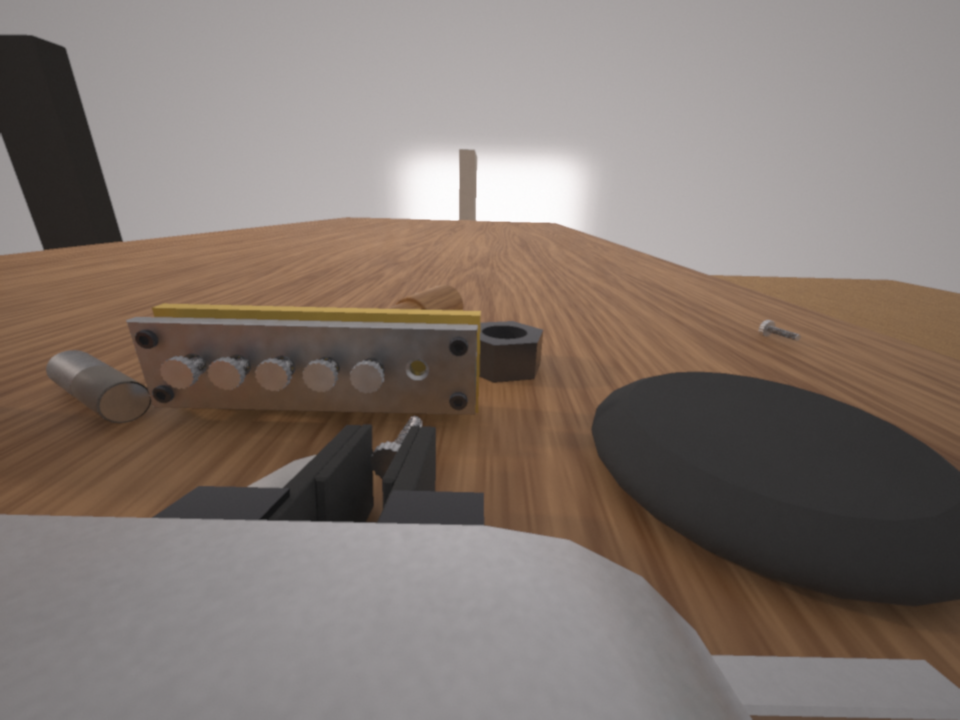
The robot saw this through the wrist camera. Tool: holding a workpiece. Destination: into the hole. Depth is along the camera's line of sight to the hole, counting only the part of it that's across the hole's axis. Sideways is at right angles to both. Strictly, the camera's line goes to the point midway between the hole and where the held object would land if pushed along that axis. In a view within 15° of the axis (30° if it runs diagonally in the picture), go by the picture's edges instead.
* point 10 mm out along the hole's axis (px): x=412, y=383
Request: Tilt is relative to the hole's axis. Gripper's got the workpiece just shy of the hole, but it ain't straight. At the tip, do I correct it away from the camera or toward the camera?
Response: Away
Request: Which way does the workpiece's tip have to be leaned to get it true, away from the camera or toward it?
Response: Away
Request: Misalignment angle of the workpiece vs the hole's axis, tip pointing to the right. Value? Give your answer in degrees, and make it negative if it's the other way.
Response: +8.8
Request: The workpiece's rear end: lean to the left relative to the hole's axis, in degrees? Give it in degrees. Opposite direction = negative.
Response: +8.8
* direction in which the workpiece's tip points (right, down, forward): [0.17, -0.37, 0.91]
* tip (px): x=415, y=422
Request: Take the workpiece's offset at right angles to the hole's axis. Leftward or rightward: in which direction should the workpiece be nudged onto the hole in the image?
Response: Leftward
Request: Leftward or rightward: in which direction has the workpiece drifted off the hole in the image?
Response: Rightward
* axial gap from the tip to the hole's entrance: 17.8 mm
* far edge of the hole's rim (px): x=414, y=376
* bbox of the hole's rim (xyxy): [408, 361, 425, 377]
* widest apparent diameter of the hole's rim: 17 px
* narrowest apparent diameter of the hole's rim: 15 px
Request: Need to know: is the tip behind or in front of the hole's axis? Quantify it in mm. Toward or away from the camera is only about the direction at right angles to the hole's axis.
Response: behind, 7.3 mm
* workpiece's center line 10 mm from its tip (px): x=403, y=442
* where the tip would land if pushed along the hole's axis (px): x=424, y=393
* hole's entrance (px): x=417, y=369
